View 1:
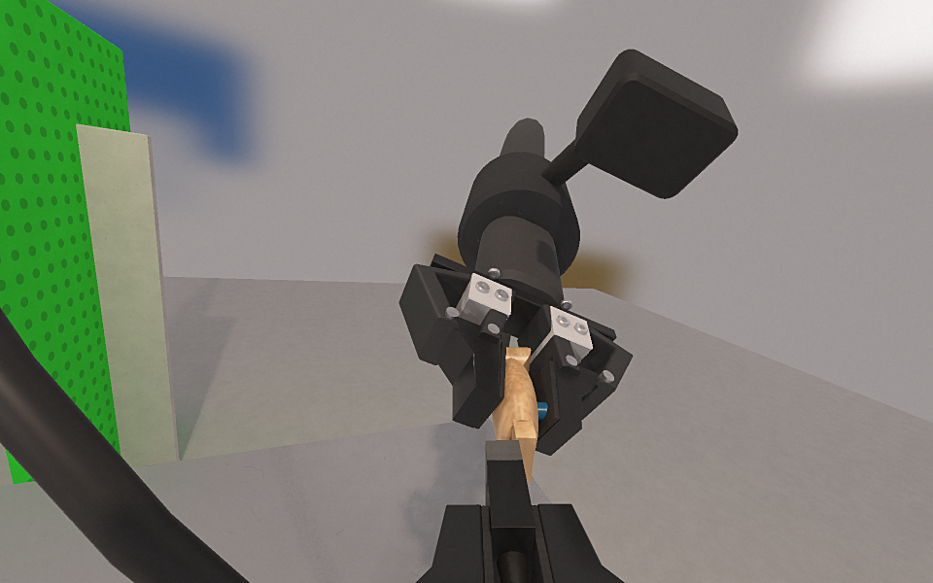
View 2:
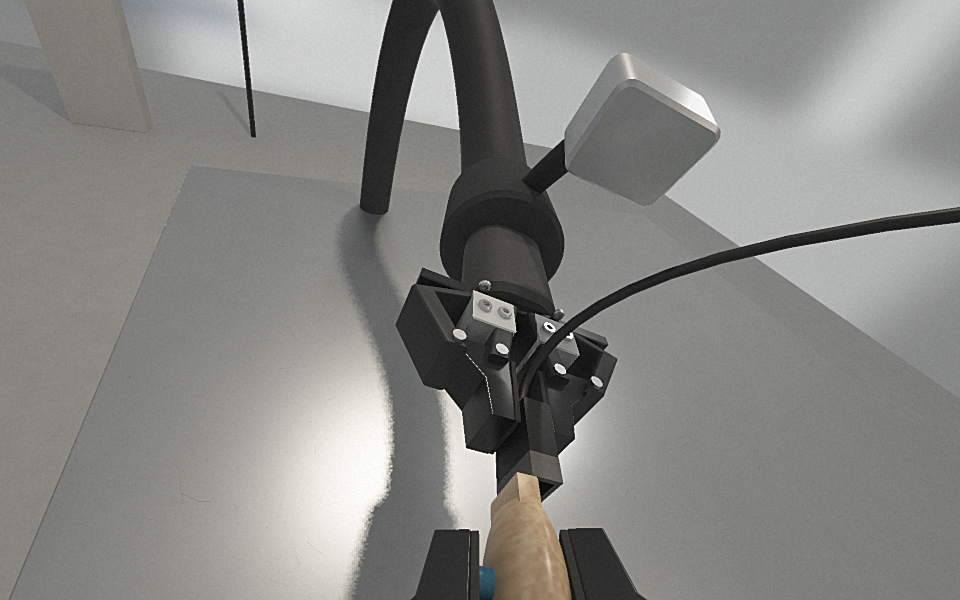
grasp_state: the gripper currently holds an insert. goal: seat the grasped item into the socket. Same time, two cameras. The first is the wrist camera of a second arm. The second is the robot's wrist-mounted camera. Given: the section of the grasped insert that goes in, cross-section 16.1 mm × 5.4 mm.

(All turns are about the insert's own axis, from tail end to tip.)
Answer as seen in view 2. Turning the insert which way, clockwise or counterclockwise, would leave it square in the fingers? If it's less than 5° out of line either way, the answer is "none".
Counterclockwise
